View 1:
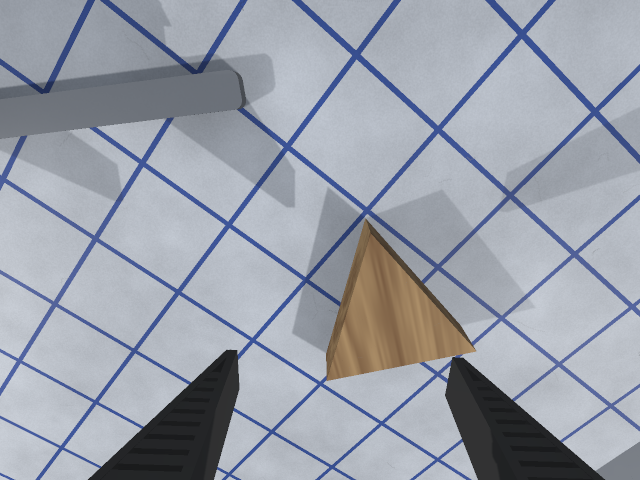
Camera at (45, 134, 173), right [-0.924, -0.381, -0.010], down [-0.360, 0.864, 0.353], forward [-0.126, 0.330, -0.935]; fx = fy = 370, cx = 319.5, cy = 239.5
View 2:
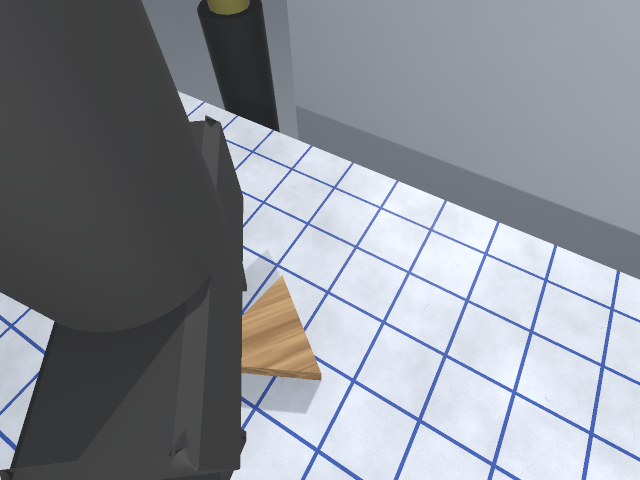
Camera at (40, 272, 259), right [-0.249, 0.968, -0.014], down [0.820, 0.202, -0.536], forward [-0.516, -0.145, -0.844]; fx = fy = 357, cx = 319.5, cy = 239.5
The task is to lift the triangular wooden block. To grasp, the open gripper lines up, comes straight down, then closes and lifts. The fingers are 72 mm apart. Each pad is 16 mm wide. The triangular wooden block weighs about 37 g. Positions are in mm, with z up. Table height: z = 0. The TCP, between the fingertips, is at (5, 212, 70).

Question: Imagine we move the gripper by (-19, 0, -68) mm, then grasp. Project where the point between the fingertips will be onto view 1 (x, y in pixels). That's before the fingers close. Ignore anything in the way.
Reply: (369, 294)

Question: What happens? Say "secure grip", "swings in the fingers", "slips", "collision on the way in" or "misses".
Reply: collision on the way in
